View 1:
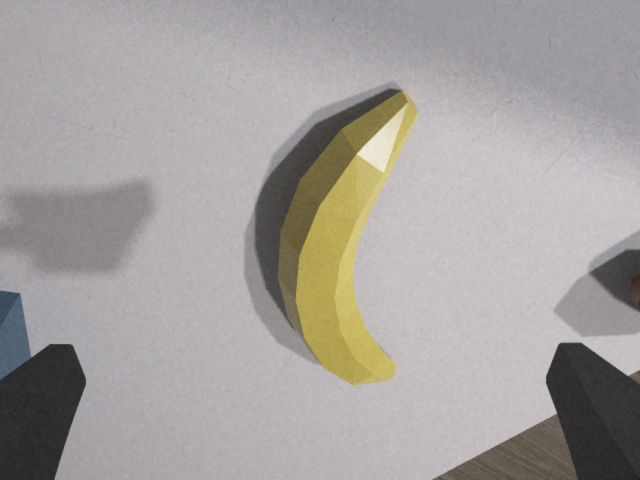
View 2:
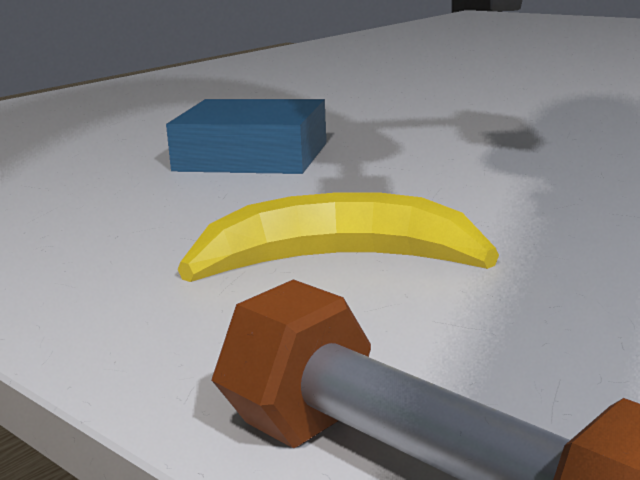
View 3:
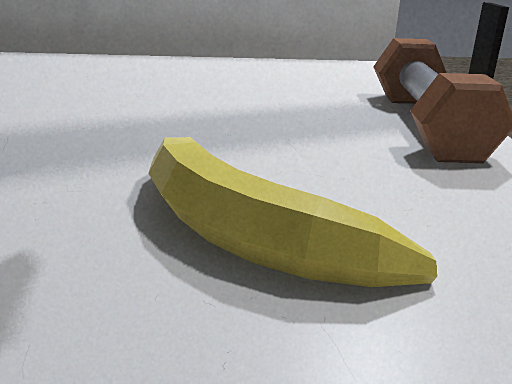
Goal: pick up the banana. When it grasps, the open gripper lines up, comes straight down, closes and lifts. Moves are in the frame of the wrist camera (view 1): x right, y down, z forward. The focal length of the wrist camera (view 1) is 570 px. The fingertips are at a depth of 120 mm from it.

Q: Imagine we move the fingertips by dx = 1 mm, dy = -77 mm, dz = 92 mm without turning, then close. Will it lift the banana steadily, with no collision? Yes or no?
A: No
